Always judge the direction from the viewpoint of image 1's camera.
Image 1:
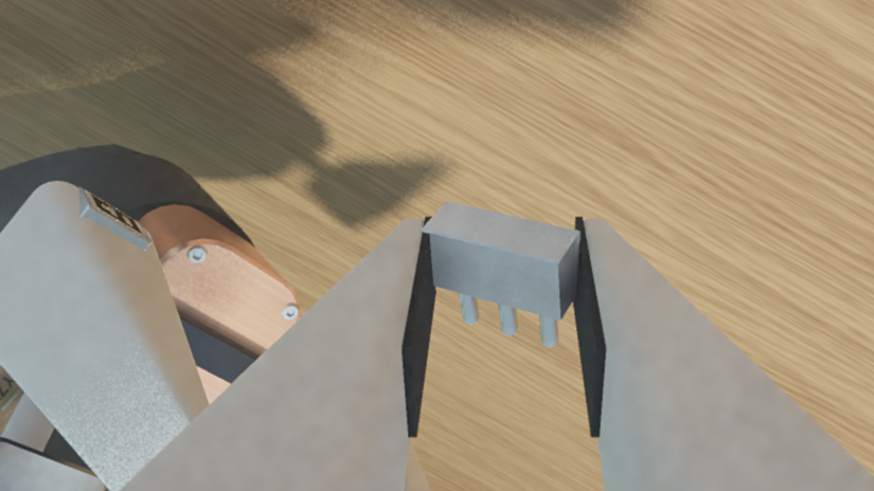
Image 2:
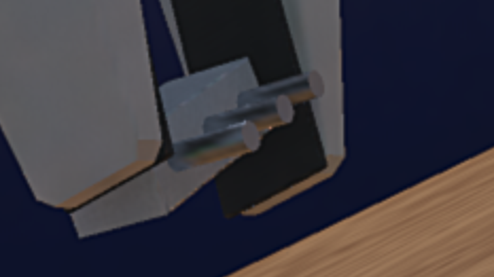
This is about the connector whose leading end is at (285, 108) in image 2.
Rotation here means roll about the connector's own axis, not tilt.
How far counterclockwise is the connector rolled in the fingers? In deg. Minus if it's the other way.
-26

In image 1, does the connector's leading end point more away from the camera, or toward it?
away

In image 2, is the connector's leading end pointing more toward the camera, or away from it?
toward

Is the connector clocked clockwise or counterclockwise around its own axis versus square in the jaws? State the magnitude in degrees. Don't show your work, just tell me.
clockwise, 26°
